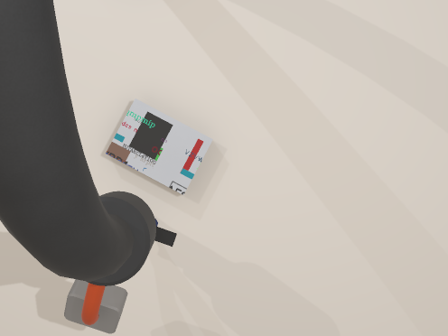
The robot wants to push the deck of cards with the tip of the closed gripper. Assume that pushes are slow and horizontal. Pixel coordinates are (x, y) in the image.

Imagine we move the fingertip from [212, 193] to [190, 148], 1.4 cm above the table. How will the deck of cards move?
It slides, and turns counterclockwise by about 15° (seen from above).
